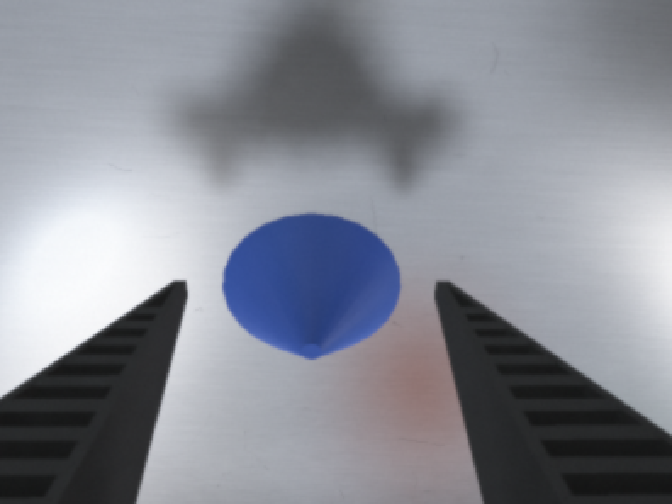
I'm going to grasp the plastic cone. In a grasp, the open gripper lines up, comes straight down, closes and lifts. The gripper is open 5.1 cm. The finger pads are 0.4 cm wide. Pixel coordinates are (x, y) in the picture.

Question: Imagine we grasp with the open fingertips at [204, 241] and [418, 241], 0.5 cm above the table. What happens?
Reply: It slips out as the fingers close.
